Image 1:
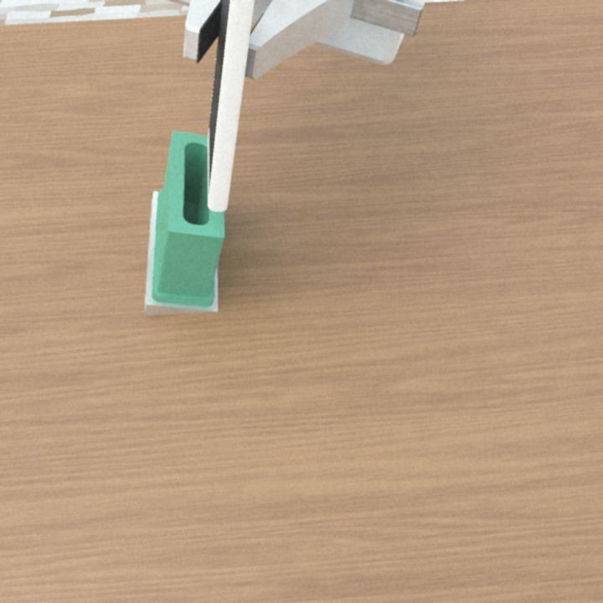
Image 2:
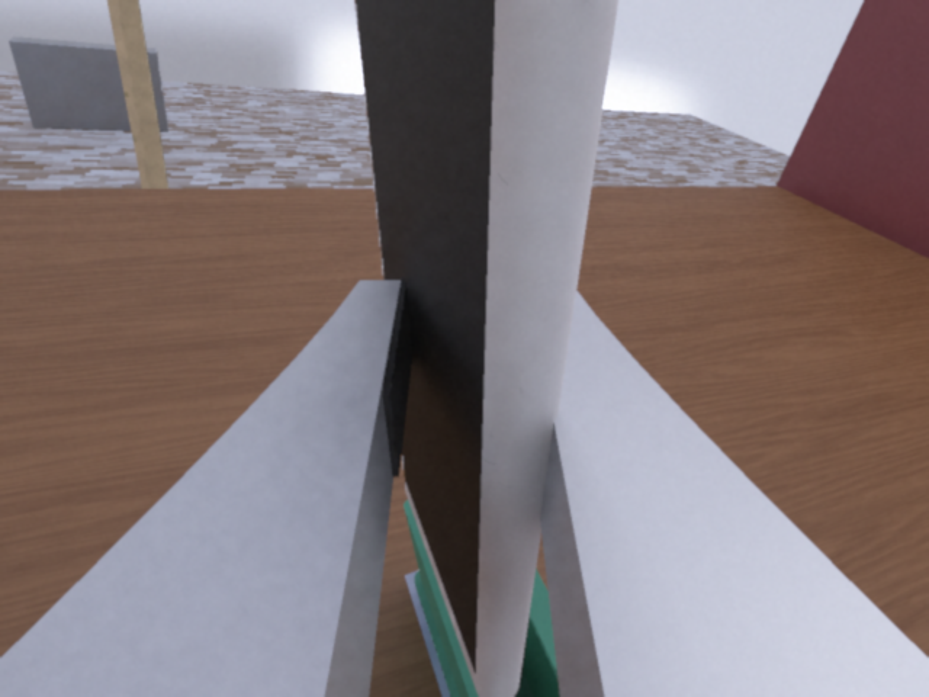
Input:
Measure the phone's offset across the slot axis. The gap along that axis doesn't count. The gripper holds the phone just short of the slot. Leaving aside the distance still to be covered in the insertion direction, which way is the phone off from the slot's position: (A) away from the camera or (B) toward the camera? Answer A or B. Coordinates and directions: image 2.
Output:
A
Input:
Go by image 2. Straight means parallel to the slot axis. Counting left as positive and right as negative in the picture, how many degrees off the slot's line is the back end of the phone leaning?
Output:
-4.1°
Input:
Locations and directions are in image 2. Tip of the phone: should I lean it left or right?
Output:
Right.
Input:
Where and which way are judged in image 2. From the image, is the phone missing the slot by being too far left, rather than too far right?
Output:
Yes
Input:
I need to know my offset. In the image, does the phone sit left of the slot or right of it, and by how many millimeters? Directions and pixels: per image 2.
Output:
Left of it, 8 mm
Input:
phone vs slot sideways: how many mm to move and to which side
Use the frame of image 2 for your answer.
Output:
8 mm, right
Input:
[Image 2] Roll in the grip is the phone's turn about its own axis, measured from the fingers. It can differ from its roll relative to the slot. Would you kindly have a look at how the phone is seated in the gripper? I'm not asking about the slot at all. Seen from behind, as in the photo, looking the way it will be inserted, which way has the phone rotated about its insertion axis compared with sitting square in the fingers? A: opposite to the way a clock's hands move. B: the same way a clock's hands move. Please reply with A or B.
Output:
A
